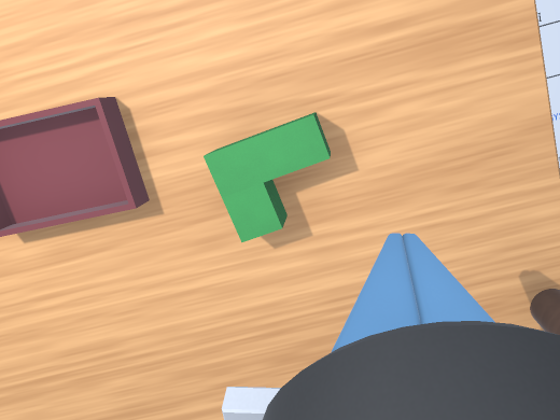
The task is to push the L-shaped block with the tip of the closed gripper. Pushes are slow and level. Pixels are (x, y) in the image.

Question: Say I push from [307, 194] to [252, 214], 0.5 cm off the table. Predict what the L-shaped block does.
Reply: It slides, and turns clockwise by about 40° (seen from above).
